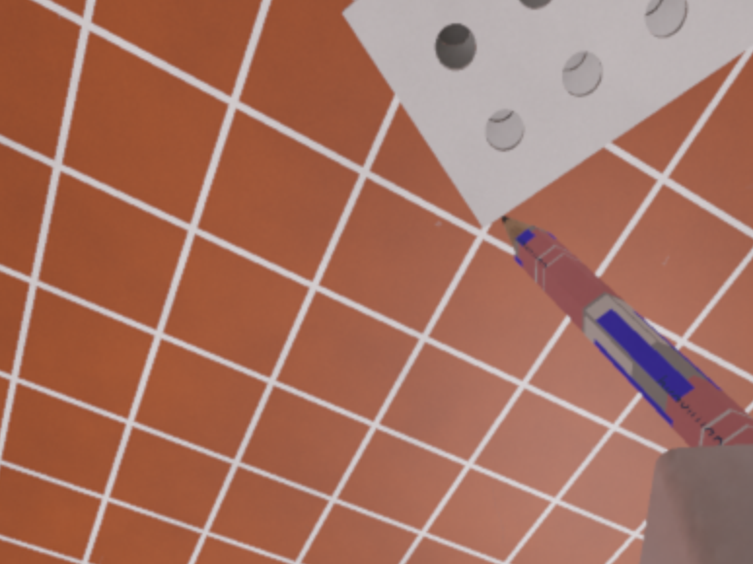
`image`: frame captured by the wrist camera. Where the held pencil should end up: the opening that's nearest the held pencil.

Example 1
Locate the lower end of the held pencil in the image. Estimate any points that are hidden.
[503, 217]
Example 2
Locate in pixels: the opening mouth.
[504, 130]
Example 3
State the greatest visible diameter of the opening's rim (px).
42 px
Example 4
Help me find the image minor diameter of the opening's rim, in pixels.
38 px
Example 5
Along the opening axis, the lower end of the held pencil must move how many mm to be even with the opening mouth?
42.2 mm
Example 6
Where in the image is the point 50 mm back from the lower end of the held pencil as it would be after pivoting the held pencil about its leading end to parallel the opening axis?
[526, 340]
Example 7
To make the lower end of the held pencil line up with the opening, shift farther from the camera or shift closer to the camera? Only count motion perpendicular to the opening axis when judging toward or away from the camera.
closer
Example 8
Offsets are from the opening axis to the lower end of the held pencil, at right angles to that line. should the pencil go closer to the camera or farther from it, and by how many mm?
closer to the camera, 3.1 mm
